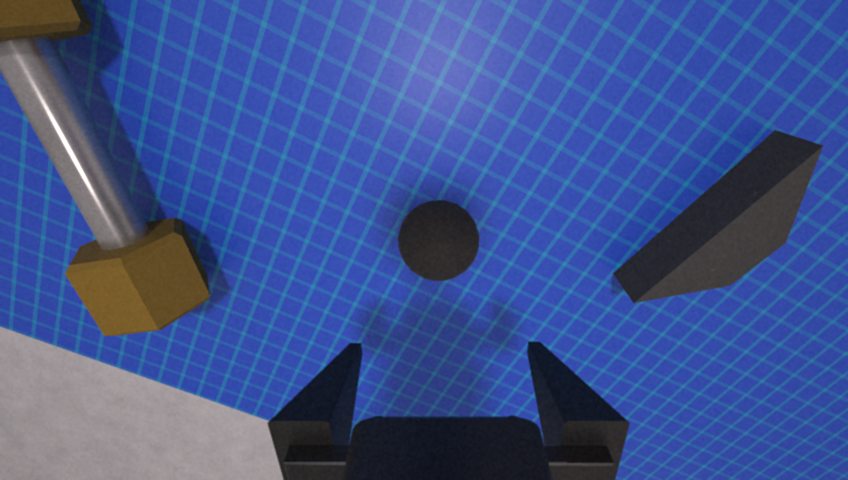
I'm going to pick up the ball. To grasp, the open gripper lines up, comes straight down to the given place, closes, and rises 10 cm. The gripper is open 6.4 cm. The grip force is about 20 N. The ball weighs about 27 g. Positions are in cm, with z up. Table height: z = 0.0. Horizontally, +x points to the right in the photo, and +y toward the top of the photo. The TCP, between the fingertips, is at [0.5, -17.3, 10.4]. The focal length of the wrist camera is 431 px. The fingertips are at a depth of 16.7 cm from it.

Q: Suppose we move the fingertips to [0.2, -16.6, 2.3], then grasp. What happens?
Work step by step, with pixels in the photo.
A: Open fingertips: [379, 239] and [496, 236]
Their height above the table: 2.3 cm
Way in: clear.
The fingers overlap it by 2.2 cm from their tips.
Width at the pads: 4.3 cm
Once gripped, the pads press on it head-on.
Weight: about 27 g
Center of mass: [438, 240], 0.2 cm horizontally from the middle of where it's gripped
The pads can hold that.
Answer: It's held firmly, and lifts cleanly.
